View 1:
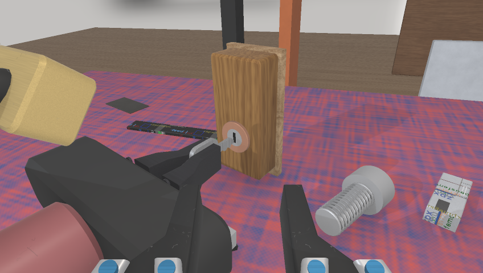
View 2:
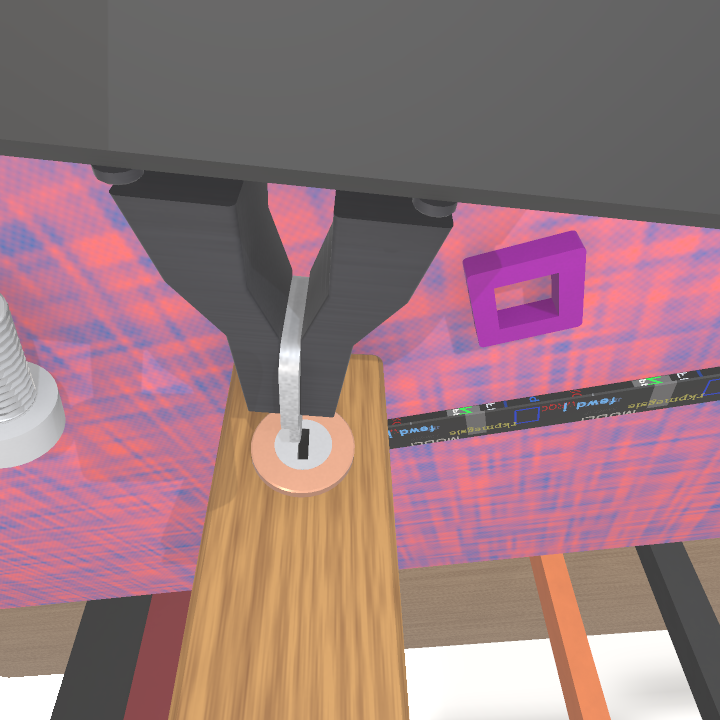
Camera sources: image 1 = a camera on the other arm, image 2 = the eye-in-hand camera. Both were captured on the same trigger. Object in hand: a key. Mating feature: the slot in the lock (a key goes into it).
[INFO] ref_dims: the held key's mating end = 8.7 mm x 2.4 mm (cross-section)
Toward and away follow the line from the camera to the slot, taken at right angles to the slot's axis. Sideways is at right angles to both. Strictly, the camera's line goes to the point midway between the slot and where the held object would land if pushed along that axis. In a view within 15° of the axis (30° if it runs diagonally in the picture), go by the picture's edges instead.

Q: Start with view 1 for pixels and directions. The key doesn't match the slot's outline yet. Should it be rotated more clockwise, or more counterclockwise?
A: It should be rotated more counterclockwise.

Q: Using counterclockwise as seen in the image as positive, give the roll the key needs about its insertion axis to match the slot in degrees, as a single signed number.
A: 3

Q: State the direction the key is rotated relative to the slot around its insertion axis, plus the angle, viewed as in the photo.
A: clockwise, 3°

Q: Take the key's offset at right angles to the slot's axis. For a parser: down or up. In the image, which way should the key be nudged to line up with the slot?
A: up

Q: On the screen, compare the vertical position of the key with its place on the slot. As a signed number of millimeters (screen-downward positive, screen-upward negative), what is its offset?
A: +1.3 mm

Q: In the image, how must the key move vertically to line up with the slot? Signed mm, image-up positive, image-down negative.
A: +1.3 mm

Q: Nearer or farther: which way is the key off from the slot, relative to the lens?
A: Nearer
